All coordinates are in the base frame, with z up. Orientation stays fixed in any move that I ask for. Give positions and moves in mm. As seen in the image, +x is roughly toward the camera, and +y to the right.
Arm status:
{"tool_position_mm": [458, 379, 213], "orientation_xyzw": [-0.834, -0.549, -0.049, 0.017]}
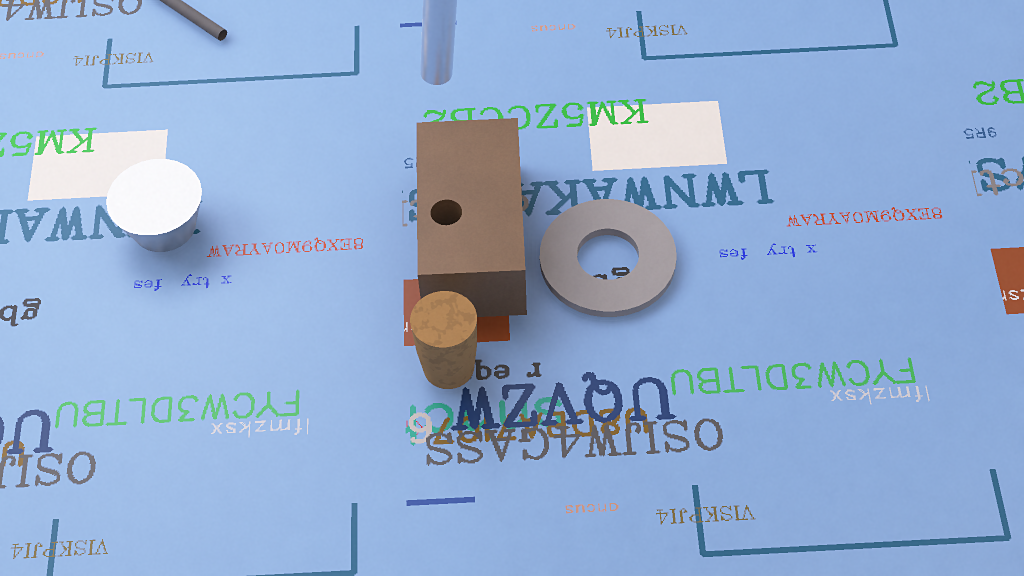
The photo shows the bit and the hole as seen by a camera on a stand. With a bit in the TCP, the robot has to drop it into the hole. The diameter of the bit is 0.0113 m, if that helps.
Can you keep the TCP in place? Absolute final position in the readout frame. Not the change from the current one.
[458, 379, 213]
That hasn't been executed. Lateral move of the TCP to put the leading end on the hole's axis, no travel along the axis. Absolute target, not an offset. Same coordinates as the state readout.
[463, 379, 213]
